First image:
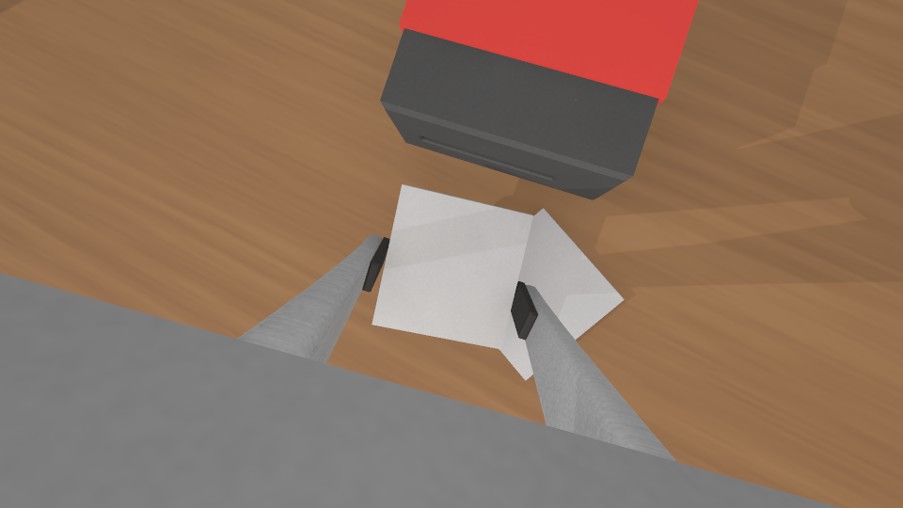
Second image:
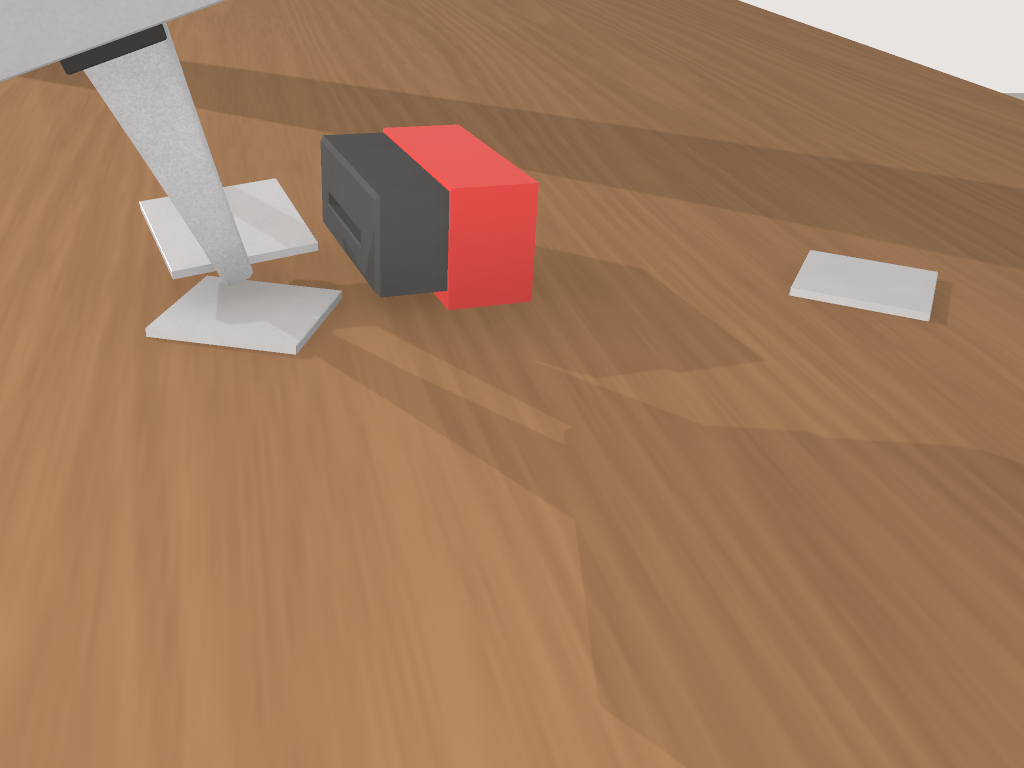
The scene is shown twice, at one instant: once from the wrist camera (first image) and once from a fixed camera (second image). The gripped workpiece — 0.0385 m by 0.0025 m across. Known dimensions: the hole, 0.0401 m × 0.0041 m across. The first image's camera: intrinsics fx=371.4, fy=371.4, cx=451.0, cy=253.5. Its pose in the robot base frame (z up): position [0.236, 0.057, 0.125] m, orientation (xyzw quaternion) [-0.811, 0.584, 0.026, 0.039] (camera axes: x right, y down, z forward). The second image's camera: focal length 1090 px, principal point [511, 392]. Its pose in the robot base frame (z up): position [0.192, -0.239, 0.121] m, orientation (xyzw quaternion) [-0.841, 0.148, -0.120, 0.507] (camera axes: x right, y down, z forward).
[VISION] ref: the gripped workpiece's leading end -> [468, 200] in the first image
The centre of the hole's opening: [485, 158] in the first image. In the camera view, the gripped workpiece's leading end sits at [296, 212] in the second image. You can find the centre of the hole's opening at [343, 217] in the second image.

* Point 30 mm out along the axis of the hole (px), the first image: [453, 255]
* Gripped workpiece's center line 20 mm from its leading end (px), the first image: [453, 267]
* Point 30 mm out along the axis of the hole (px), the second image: [240, 224]
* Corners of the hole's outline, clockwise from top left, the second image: [327, 190], [360, 232], [360, 246], [327, 203]
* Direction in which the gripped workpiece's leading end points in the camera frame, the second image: [0.89, -0.24, 0.39]
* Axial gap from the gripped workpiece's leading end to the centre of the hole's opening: 13.5 mm
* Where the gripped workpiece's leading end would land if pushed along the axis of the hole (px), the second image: [342, 209]
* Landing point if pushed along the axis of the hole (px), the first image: [483, 155]
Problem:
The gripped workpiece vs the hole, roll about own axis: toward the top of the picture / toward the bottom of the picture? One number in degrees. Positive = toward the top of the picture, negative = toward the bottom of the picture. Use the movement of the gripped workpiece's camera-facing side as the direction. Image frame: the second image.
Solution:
-12
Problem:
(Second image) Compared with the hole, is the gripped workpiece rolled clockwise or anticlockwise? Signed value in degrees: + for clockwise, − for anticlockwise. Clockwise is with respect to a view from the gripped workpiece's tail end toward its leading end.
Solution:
12
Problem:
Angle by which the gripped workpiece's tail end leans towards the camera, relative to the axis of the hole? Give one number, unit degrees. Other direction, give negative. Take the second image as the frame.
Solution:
3
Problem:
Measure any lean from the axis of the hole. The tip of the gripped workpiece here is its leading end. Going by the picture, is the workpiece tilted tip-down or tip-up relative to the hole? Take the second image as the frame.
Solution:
tip-up
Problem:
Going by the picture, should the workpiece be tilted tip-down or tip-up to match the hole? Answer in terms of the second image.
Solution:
tip-down
